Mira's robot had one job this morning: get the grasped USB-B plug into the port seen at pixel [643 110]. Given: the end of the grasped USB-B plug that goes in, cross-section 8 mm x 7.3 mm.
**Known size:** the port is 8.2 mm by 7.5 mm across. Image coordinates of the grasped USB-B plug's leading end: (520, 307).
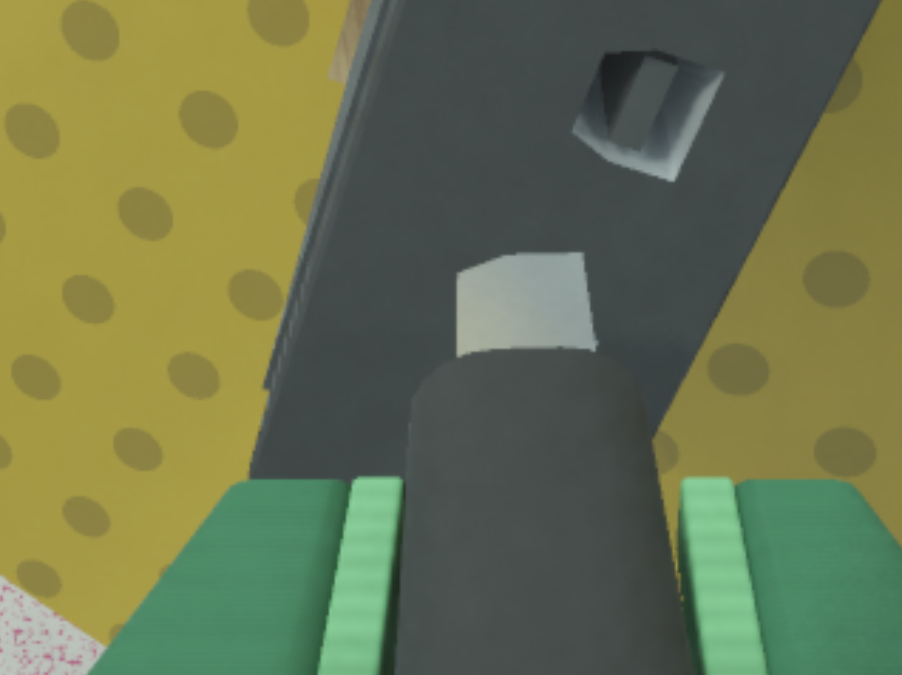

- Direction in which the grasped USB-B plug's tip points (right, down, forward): [-0.05, -0.53, 0.85]
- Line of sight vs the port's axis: 26.9°
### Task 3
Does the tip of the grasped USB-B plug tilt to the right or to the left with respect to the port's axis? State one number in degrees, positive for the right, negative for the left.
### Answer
-2.1
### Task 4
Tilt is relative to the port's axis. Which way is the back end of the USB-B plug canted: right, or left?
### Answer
It's canted right.
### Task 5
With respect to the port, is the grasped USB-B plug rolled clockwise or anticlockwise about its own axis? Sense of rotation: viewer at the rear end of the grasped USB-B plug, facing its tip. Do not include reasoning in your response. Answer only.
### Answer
Anticlockwise
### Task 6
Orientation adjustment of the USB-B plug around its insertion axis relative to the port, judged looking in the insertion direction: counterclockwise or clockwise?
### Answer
clockwise
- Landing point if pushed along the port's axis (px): (520, 225)
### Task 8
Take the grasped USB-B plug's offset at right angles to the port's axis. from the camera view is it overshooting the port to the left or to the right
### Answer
to the left
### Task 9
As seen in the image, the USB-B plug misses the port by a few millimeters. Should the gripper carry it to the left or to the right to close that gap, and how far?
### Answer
To the right, 8.5 mm
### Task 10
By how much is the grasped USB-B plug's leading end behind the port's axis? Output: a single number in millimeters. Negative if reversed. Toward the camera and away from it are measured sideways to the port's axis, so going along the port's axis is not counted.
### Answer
7.7
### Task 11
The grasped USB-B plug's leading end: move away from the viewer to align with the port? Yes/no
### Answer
No
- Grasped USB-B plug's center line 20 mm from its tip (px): (535, 559)
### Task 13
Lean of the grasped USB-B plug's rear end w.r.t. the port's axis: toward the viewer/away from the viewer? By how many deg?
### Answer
Away, 0.9°
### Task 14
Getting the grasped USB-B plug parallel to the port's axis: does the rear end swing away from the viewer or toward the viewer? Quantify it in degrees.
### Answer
Toward, 0.9°
